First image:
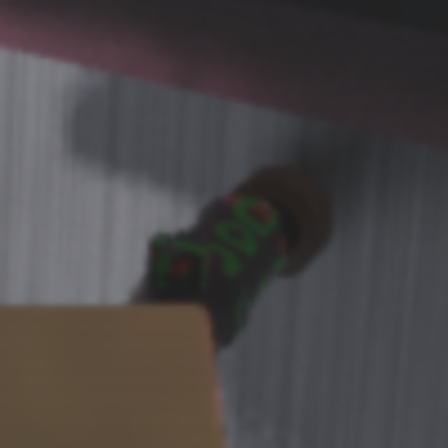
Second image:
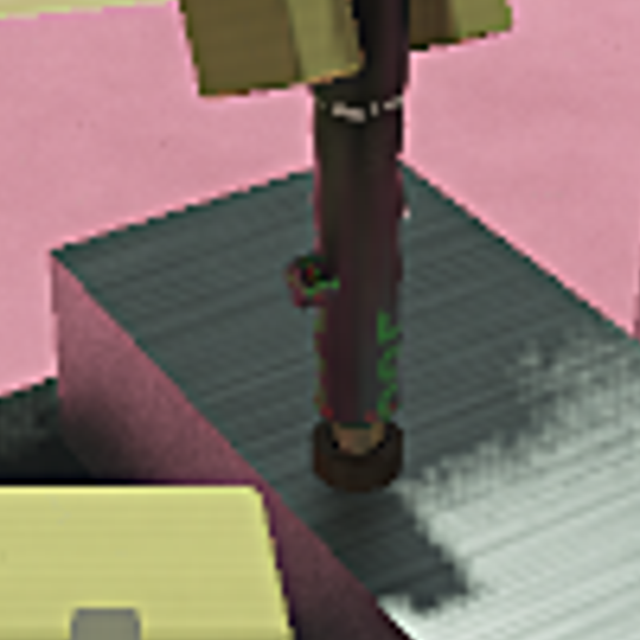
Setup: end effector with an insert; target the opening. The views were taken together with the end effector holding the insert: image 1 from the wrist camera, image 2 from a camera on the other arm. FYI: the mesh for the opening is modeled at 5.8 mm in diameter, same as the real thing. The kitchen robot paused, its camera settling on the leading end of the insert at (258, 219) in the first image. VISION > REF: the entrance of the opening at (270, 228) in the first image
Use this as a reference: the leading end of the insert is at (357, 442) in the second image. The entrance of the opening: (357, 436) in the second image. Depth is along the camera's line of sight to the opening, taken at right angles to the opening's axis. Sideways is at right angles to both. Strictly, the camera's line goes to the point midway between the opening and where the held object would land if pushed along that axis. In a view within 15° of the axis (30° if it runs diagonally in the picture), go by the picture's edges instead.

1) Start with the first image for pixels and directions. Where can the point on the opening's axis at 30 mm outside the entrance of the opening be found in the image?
(129, 362)
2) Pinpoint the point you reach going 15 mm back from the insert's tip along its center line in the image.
(203, 286)
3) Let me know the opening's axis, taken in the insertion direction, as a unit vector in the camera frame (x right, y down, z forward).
[0.47, -0.18, 0.87]
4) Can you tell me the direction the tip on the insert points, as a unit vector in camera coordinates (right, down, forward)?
[0.40, -0.21, 0.89]
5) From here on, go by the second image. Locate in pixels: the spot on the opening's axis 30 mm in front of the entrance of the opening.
(364, 202)
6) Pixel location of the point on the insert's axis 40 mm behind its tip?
(357, 107)
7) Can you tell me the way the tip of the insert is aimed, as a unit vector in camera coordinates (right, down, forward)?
[0.06, 0.86, 0.51]
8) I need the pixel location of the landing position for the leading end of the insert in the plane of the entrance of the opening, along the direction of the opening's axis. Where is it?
(357, 444)
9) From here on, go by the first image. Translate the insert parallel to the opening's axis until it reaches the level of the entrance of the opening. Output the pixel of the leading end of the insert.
(259, 218)
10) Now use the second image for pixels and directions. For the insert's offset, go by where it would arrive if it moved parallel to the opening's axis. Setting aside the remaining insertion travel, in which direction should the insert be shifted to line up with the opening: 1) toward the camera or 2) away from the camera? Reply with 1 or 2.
2
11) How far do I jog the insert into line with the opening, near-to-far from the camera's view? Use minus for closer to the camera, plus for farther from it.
+1.4 mm
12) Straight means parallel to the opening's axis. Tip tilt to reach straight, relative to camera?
4° away from the camera.
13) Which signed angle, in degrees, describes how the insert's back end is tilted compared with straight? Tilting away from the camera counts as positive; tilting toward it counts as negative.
+4°
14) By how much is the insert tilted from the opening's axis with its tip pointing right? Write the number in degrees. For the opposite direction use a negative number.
1
